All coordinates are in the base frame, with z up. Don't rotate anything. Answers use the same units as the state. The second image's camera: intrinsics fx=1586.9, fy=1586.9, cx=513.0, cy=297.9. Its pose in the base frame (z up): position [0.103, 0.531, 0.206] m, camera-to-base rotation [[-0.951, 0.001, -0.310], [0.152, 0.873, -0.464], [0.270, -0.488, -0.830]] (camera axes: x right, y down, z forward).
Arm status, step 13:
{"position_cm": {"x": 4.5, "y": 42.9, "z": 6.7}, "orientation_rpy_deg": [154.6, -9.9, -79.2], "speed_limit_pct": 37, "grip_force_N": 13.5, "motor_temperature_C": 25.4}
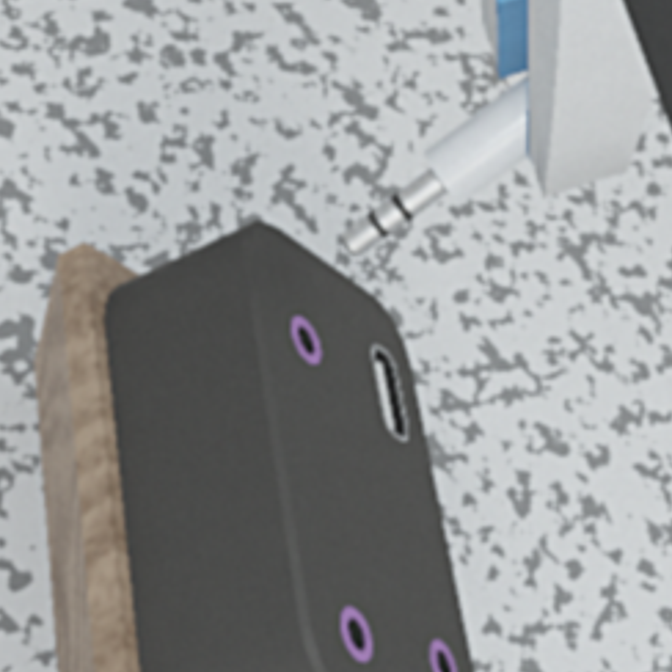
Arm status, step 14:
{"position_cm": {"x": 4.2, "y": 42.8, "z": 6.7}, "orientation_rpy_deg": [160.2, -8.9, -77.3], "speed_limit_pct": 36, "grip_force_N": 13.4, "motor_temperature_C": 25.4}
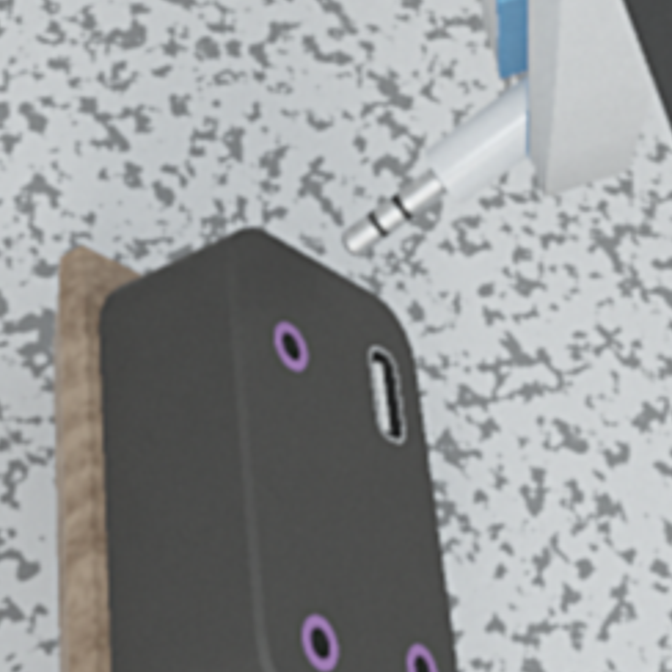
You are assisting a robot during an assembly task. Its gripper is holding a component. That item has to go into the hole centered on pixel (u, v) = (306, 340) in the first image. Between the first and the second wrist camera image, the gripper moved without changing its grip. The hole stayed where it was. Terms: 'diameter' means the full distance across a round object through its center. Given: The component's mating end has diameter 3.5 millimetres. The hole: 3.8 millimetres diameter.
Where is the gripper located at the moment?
{"x": 4.2, "y": 42.8, "z": 6.7}
